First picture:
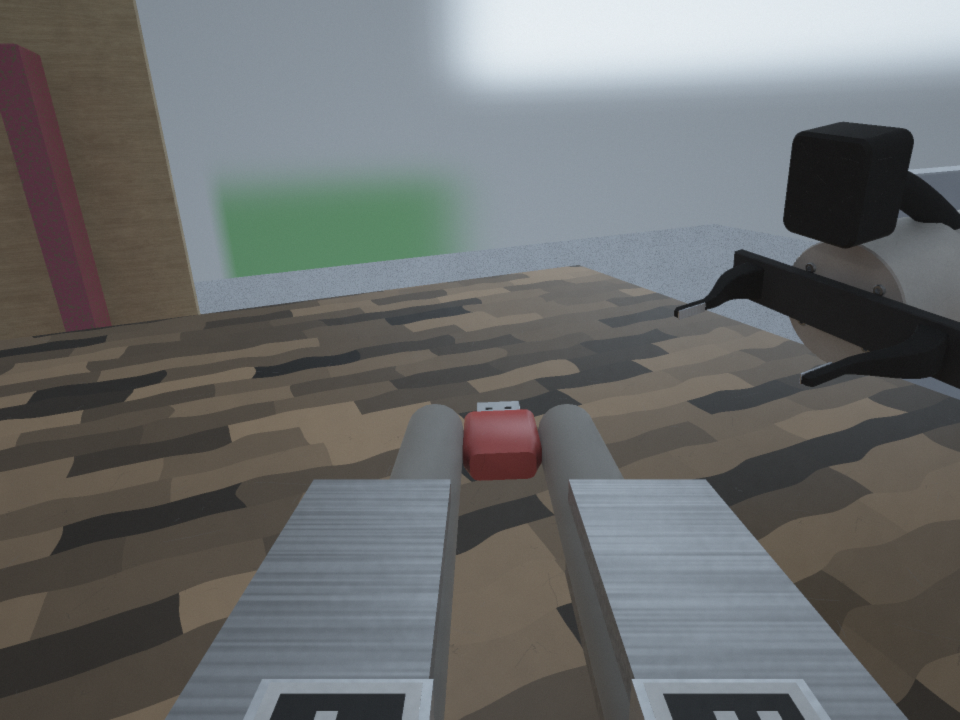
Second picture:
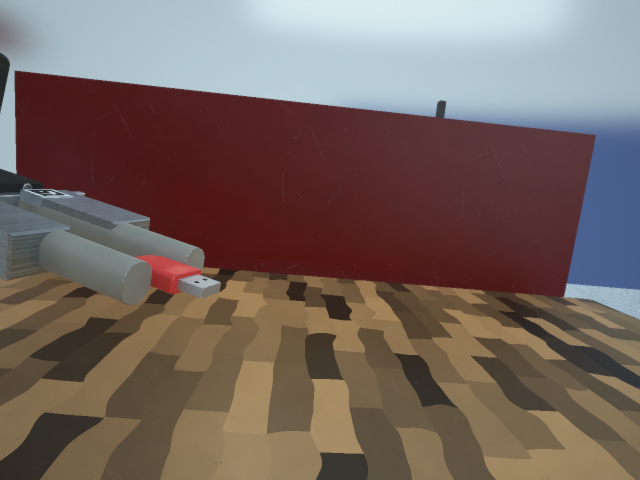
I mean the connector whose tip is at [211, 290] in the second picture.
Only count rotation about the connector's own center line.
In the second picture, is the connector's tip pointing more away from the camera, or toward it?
toward
